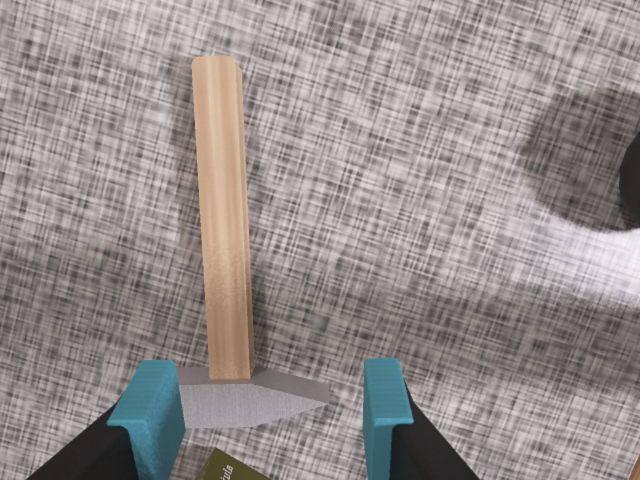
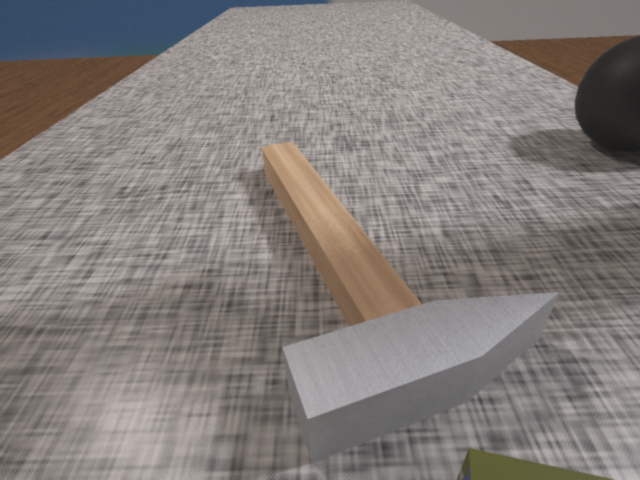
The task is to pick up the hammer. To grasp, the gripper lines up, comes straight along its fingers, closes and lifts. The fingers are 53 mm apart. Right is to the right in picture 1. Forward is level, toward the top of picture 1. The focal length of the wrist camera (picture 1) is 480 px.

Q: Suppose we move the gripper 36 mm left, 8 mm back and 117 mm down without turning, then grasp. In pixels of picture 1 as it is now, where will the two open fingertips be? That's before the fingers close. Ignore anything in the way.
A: (180, 311) and (278, 310)

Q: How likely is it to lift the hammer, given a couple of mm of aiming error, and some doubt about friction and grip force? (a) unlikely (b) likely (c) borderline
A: b

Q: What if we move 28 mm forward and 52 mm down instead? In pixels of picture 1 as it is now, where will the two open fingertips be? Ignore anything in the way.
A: (217, 268) and (353, 267)

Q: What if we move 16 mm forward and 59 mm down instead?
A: (222, 293) and (352, 292)

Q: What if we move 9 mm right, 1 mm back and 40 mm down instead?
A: (237, 350) and (378, 349)

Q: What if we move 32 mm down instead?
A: (208, 355) and (356, 354)

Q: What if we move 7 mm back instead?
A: (182, 418) and (362, 417)

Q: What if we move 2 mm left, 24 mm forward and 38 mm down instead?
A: (205, 287) and (351, 285)

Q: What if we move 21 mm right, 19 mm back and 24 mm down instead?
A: (262, 418) and (416, 417)
